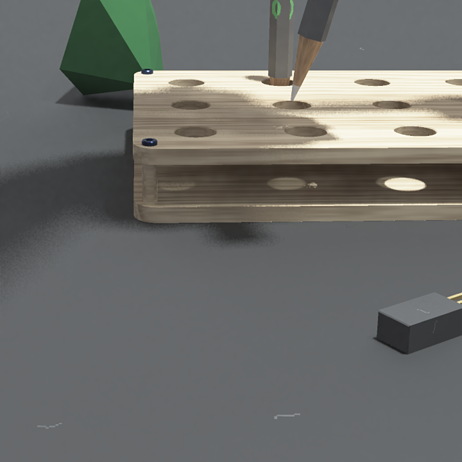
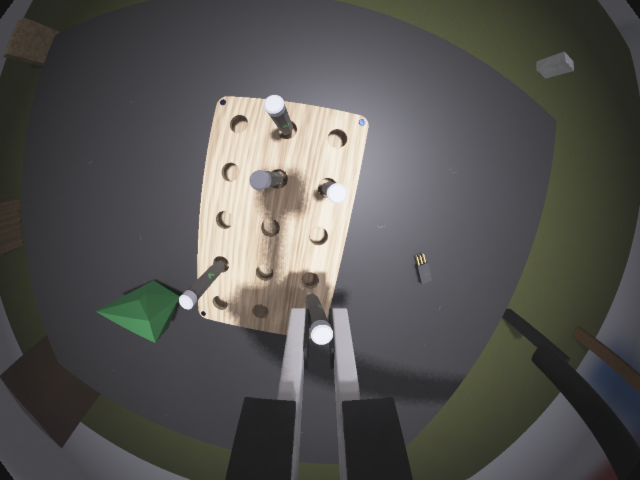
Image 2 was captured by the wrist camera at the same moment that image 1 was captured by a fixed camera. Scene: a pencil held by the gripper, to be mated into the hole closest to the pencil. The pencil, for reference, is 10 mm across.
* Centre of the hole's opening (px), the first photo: (306, 131)
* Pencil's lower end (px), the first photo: (291, 100)
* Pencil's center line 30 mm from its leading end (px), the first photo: (318, 15)
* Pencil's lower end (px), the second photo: (309, 292)
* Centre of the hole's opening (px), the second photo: (310, 280)
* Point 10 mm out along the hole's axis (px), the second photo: (310, 285)
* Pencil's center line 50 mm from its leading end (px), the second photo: (315, 311)
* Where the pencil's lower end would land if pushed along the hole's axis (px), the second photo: (309, 286)
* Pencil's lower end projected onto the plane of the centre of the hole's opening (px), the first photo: (290, 131)

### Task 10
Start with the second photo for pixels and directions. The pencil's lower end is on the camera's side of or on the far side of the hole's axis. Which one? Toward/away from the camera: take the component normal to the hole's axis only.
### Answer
Far side

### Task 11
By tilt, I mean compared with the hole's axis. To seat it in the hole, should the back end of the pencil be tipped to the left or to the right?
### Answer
left

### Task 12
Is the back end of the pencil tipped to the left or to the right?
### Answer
right

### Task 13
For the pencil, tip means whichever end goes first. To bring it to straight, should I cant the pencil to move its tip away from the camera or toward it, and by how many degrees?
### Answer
Tip toward the camera, 14°

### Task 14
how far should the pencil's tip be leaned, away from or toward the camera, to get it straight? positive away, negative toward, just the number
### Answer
-14°

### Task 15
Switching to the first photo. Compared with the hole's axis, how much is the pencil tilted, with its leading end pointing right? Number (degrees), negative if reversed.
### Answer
-15

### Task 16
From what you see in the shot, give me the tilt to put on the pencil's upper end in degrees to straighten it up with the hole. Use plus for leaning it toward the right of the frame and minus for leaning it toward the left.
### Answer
-15°
